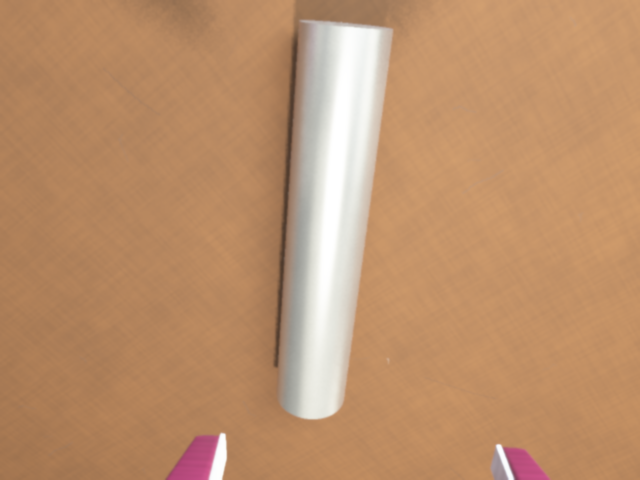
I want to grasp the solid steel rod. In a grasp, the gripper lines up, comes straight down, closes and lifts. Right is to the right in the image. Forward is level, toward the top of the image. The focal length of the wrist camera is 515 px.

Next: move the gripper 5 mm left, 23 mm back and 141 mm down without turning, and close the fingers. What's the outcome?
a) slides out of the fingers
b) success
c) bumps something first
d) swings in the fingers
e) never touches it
a

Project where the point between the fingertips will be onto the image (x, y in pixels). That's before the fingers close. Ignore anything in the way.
(331, 248)

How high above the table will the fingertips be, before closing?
33 mm

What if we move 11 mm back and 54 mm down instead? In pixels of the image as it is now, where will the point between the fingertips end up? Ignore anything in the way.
(348, 336)

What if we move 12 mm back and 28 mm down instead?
(352, 399)

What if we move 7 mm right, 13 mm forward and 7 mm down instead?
(392, 377)

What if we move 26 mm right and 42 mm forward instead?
(524, 268)
